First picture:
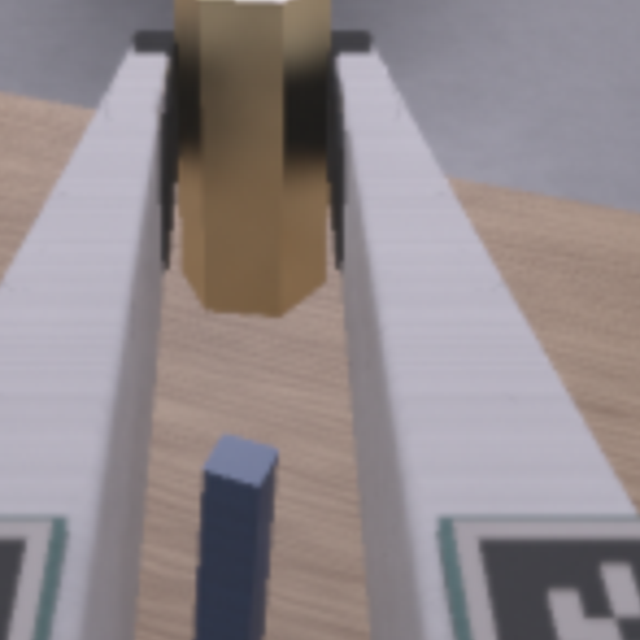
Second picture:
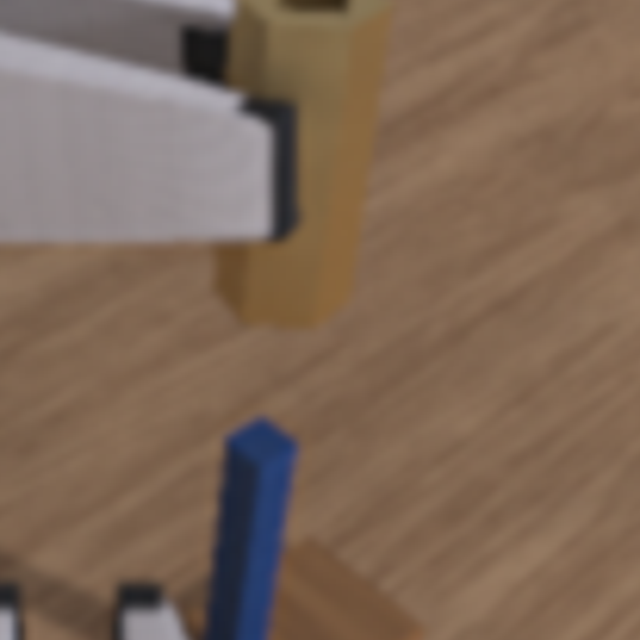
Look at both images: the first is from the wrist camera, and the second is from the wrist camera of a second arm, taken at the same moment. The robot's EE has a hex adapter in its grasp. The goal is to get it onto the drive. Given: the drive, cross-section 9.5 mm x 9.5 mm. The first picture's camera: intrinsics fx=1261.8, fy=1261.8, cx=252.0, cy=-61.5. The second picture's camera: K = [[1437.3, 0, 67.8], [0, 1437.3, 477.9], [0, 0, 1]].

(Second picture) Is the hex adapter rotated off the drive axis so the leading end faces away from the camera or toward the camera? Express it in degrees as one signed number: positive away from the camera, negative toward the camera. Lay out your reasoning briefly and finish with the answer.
If it were straight, the hex adapter would be seen about 53° from end-on
It's seen about 57° from end-on
Its upper end leans 57 - 53 = 4° away from the camera, so its leading end points toward the camera
Answer: -4
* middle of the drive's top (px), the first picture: (241, 458)
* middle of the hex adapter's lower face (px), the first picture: (253, 278)
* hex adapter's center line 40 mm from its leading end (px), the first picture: (252, 29)
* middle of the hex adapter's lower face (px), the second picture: (281, 295)
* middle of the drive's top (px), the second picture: (261, 440)
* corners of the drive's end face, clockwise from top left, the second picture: (222, 437), (261, 414), (300, 443), (261, 467)
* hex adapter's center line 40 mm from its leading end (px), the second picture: (306, 55)
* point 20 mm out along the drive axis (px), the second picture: (273, 351)
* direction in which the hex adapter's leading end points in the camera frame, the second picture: [0.00, 0.76, 0.64]
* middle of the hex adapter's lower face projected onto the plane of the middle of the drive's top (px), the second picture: (261, 440)
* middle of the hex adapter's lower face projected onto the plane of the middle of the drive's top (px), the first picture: (240, 458)

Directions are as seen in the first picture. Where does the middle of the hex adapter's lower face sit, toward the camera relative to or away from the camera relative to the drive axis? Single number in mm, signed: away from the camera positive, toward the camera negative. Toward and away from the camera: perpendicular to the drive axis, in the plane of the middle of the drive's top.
0.0
